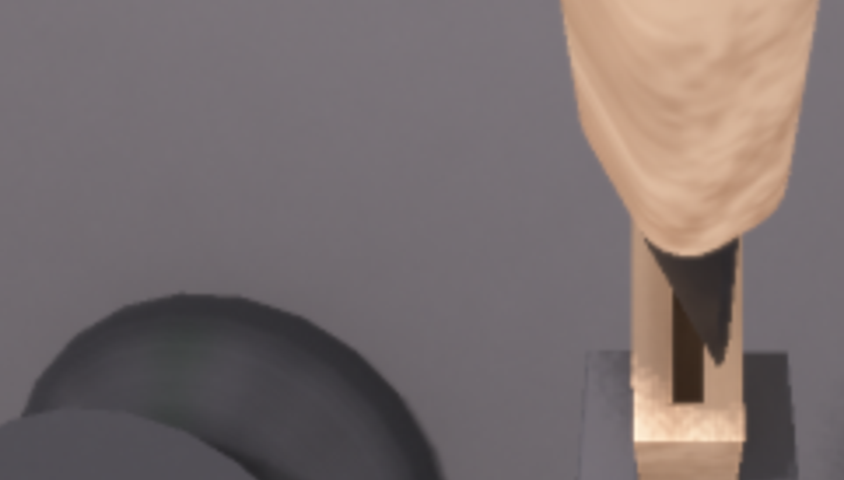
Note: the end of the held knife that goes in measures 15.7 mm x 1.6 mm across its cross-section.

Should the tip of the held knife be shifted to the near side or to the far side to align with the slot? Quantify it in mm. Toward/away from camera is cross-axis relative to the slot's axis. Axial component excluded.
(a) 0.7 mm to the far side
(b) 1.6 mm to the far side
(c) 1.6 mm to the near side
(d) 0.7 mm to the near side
d
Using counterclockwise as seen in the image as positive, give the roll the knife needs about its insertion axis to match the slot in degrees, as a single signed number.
-30
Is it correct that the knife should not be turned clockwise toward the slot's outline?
No
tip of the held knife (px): [684, 303]
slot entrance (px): [687, 321]
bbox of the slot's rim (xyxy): [671, 241, 704, 401]
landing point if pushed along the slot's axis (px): [684, 315]
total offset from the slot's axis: 0.8 mm
